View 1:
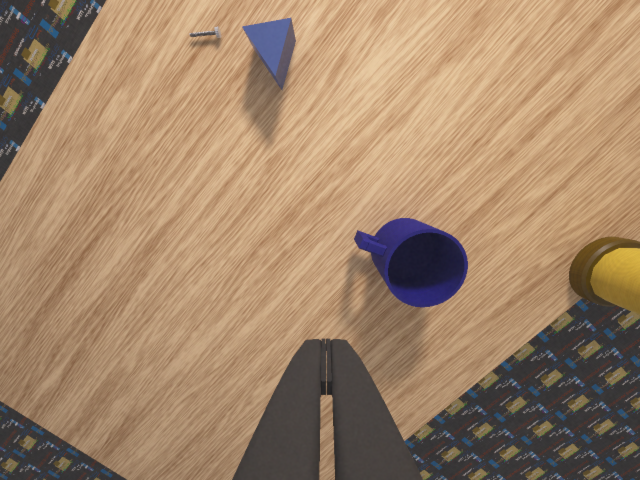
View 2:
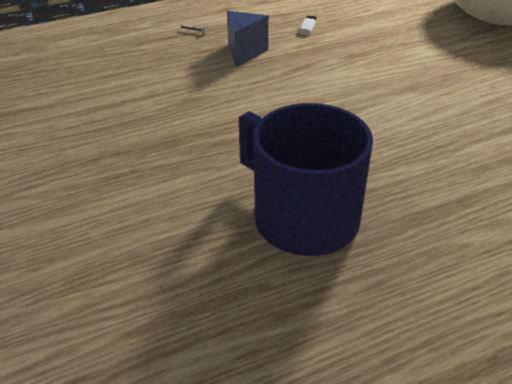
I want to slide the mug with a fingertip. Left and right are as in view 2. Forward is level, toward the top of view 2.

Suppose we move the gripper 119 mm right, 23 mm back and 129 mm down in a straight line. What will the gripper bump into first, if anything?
Nothing
